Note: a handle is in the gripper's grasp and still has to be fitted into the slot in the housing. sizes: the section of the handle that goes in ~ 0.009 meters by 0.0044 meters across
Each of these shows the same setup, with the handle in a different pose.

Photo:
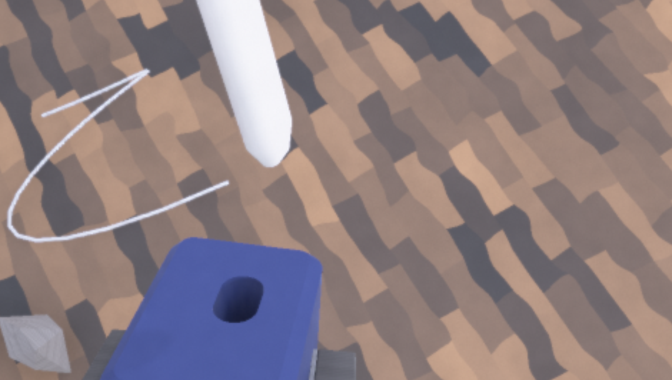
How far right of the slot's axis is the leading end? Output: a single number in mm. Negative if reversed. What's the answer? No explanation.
5.7

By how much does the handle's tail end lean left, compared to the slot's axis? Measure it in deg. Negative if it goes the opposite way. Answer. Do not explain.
14

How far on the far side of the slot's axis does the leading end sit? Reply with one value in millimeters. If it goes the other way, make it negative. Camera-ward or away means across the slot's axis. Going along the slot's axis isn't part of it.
-4.1
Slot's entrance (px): (238, 298)

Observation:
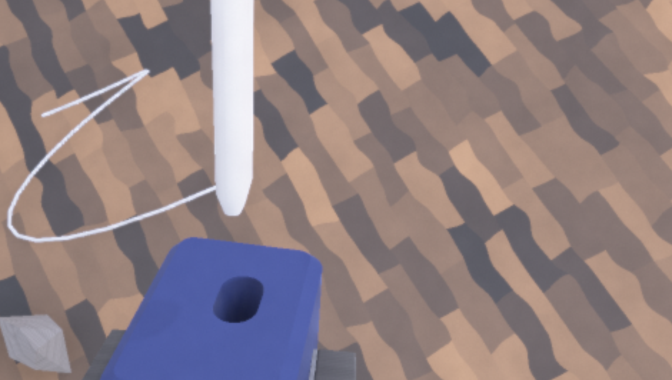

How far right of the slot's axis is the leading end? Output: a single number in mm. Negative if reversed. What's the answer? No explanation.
-0.4

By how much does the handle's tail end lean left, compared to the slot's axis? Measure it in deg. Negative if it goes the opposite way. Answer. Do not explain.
0

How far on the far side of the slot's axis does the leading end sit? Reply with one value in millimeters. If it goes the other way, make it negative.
0.1
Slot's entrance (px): (238, 298)

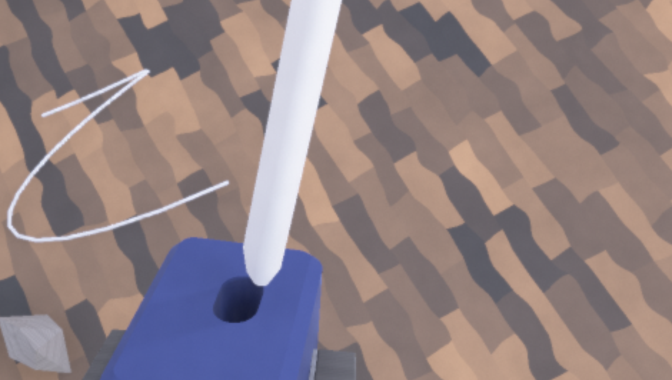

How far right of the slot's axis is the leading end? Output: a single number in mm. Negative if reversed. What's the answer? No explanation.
3.1

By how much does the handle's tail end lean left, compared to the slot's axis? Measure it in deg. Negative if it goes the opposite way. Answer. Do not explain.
-10

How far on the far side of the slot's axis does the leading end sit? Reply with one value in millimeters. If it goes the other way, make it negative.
0.2
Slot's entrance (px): (238, 298)

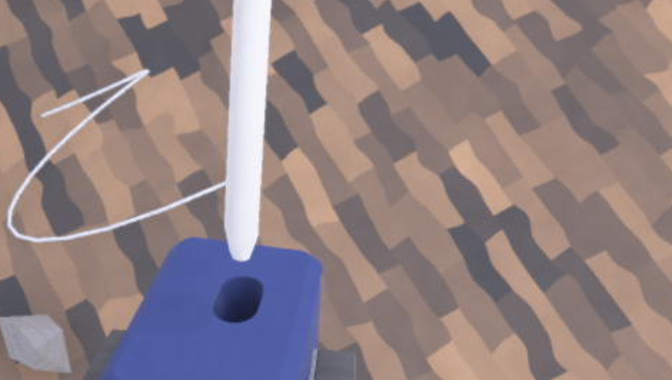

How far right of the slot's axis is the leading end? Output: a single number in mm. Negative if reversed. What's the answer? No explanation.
0.2

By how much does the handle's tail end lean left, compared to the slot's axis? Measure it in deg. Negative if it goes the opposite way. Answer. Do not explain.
-3

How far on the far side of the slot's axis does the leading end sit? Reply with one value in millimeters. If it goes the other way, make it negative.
-1.7
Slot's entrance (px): (238, 298)

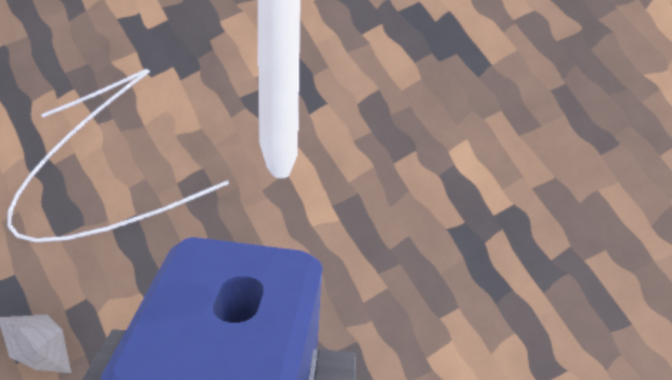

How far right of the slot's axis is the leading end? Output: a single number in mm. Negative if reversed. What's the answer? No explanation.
6.3

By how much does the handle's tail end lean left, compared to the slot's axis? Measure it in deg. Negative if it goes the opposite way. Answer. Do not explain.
1

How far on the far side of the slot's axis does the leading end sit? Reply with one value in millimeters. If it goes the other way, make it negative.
5.3
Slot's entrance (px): (238, 298)

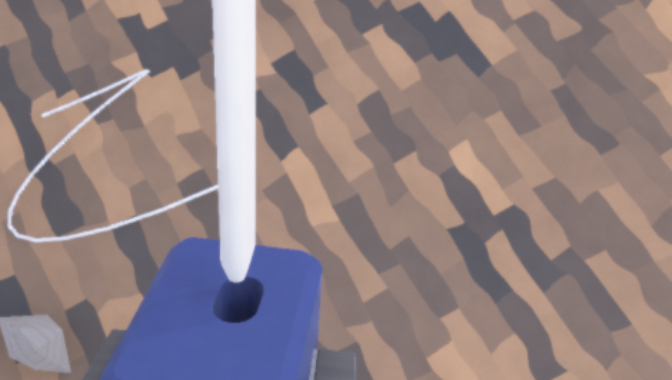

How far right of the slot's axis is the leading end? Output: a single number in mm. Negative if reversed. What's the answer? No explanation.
0.0

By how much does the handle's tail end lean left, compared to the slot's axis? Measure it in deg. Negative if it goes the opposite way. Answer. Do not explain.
0

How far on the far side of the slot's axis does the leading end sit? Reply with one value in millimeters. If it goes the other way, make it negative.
0.0
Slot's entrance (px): (238, 298)
